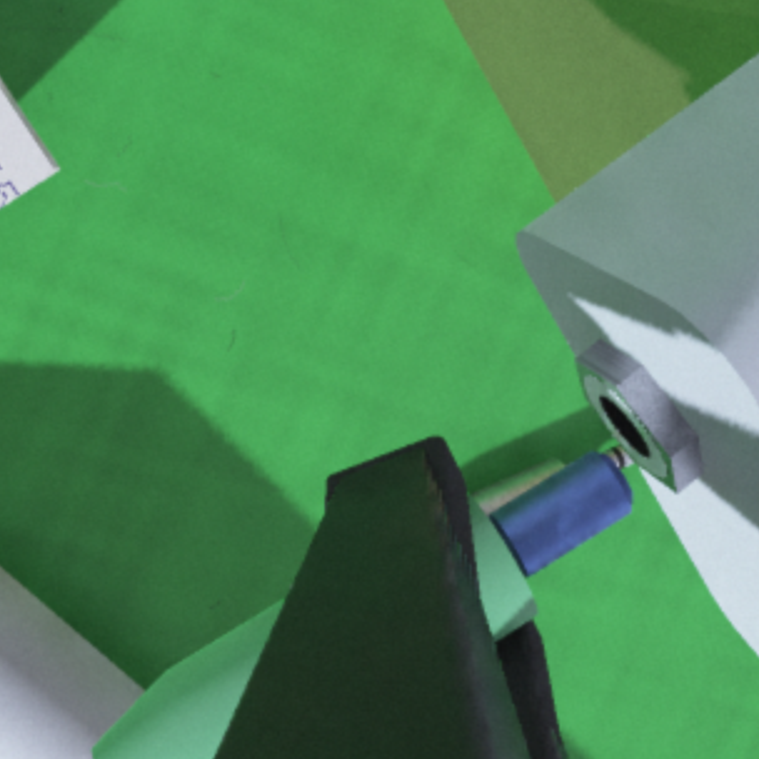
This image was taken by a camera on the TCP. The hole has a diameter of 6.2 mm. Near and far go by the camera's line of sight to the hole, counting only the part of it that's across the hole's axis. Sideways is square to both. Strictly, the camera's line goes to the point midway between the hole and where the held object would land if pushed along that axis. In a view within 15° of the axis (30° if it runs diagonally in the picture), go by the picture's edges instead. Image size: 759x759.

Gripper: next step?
Tilt the held workpiece's back end 6° toward the bottom of the picture, pivoting on its leading end. Shift the held workpiece 2.7 mm toward the top of the picture and 3.6 mm further from the camera. Then guide it straight in.
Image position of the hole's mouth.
[625, 426]
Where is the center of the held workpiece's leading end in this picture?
[618, 476]
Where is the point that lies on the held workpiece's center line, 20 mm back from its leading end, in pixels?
[398, 614]
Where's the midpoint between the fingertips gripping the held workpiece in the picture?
[436, 560]
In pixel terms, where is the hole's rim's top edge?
[600, 395]
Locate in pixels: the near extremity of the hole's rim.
[631, 420]
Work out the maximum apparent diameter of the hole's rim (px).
80 px
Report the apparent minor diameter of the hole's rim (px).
17 px
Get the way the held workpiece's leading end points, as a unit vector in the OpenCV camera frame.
[0.86, -0.47, 0.18]
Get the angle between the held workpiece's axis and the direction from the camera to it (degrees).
78°
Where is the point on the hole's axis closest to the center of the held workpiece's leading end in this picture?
[589, 454]
